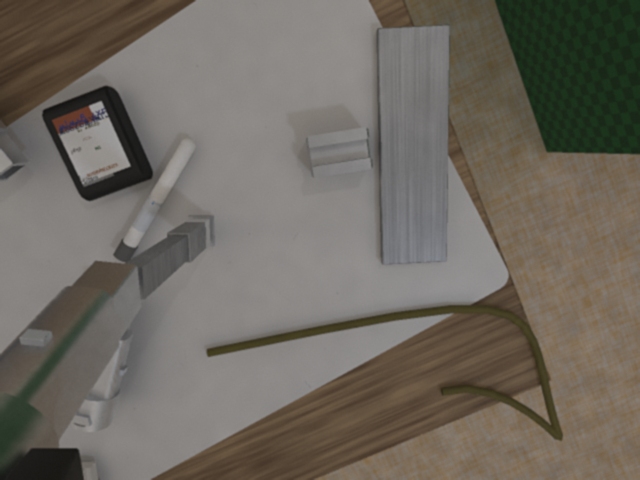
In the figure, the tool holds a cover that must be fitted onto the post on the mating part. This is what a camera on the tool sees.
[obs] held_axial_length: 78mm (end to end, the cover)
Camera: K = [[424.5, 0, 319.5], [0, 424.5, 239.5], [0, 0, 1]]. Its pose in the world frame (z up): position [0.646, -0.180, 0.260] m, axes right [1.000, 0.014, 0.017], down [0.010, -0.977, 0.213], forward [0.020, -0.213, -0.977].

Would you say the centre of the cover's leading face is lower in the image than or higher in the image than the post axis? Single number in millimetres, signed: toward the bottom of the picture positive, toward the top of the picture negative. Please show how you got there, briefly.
Leading end at (118, 284), post at (131, 283)
Gap along the axis ≈ 10.1 mm
Pushed straight on, it lands at (131, 275)
Its miss has a component of 7.7 px toward the top of the picture
Scale that way ≈ 2.67 px/mm
Offset = 7.7 / 2.67 = 2.9 mm
Final answer: -2.9
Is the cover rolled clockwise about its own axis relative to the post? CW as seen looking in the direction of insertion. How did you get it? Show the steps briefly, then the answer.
Across its leading end, its midline runs from (97, 282) to (139, 286)
Matched to the post, that would run from (97, 284) to (139, 285)
So it's rolled about 6° clockwise
Final answer: Yes
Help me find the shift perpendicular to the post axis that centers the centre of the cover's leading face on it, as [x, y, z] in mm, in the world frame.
[-0.1, -2.9, 0.0]
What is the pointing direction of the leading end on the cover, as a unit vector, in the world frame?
[0.03, 0.27, -0.96]
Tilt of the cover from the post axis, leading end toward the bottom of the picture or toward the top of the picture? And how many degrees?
16° up
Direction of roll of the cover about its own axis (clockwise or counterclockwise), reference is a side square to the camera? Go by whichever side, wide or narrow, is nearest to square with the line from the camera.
Counterclockwise
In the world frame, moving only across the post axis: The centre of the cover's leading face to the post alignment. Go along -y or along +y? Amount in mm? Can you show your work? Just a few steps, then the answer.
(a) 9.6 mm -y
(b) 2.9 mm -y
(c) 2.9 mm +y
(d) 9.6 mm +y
Move right ≈ -0.1 mm, along [1.00, 0.01, 0.00]
Move toward the bottom of the picture ≈ 2.9 mm, along [0.01, -1.00, 0.00]
y: -0.1 × 0.01 + 2.9 × -1.0 = -2.9 mm
Final answer: b
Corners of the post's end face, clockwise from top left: (118, 267), (142, 267), (144, 299), (121, 299)
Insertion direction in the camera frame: [-0.02, -0.21, 0.98]
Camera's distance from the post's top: 16.9 cm
